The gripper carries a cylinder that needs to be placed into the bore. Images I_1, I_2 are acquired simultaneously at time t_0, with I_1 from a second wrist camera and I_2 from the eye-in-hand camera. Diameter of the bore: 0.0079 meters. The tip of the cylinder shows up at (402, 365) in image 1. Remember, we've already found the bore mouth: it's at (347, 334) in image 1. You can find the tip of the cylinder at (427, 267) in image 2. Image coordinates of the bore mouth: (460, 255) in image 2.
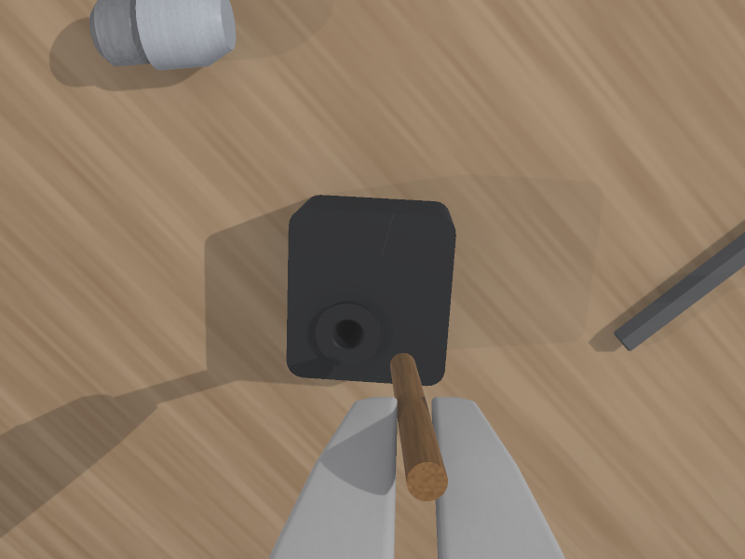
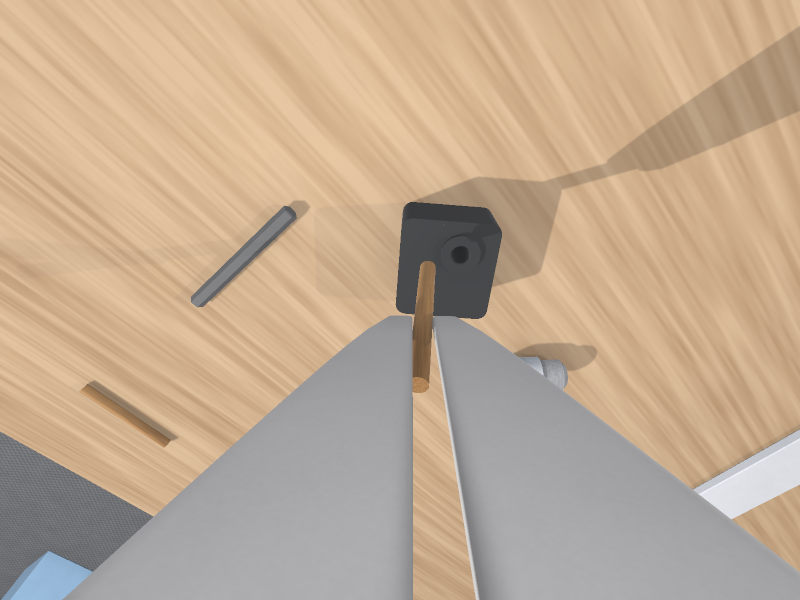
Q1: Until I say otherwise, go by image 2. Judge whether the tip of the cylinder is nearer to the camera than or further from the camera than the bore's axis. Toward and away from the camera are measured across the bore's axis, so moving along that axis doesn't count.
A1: Nearer
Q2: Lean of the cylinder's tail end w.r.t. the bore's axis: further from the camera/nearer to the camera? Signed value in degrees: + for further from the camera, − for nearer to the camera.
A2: 5
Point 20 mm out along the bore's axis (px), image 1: (340, 364)
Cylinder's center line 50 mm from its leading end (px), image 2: (420, 355)
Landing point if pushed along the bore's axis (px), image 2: (426, 251)
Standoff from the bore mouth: 16.8 mm
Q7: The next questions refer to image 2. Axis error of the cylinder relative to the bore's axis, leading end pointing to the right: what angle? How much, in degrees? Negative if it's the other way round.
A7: 5
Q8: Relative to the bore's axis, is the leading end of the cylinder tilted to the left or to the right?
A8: Right
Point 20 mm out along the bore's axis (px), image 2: (465, 275)
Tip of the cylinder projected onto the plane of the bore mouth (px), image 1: (403, 340)
